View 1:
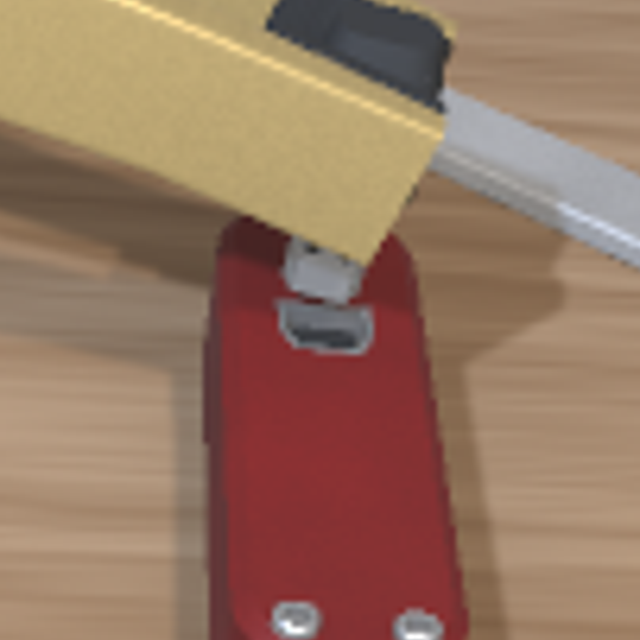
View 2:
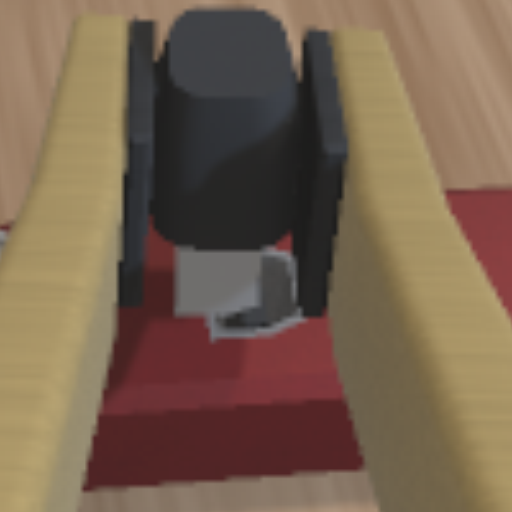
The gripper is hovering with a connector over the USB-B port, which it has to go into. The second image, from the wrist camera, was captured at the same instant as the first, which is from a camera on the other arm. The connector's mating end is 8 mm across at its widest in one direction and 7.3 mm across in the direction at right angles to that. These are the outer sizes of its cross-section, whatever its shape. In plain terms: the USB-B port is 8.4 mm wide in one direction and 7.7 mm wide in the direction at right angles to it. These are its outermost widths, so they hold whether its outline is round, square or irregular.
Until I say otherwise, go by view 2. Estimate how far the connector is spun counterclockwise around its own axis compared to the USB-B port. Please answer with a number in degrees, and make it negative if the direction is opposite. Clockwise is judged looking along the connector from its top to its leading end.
-8
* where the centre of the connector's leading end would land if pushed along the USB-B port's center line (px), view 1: (316, 308)
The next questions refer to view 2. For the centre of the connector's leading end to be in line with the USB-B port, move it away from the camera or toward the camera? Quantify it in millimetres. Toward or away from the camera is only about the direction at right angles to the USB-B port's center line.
1.9 mm away
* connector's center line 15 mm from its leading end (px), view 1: (355, 152)
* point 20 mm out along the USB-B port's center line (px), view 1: (355, 154)
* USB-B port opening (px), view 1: (326, 327)
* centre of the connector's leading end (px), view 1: (320, 282)
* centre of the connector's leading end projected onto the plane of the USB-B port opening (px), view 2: (213, 299)
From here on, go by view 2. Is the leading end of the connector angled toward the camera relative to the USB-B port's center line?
yes
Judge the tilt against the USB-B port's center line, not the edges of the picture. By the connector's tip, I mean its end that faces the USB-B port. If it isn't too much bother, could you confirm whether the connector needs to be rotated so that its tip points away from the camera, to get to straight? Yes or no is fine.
Yes
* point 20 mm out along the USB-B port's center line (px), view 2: (275, 158)
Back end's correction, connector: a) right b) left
a
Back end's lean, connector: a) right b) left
b
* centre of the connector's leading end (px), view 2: (216, 281)
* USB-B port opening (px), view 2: (252, 289)
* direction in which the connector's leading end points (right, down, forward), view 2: [0.00, 0.76, 0.65]
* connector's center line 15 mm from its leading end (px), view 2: (222, 170)
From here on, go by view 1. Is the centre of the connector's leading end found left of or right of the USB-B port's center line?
left
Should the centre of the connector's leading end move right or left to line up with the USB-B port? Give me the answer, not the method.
right
